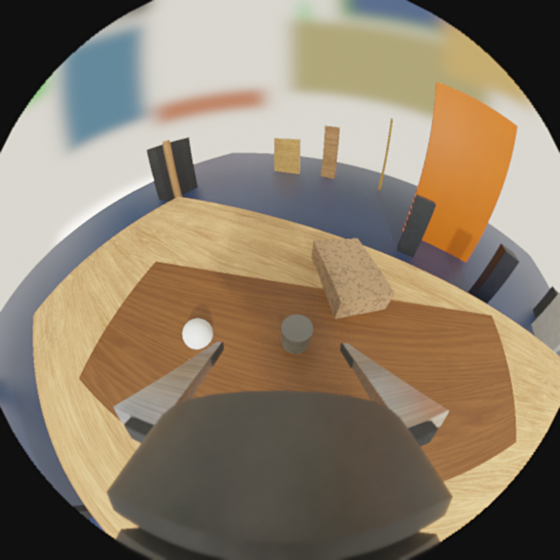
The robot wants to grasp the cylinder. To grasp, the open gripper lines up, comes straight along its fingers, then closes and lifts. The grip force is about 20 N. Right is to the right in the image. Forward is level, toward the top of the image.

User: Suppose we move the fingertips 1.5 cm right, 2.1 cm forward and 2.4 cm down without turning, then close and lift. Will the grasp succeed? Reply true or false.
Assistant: true

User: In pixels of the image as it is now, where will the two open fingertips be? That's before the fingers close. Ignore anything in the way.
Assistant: (252, 336) and (346, 335)
